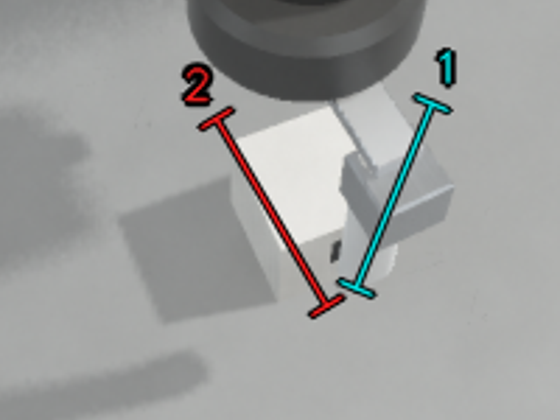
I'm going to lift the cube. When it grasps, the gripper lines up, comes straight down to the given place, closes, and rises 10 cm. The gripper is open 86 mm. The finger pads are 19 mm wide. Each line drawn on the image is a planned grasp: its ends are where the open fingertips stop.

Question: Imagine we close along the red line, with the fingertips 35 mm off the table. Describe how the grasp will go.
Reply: It's held firmly, and lifts cleanly.
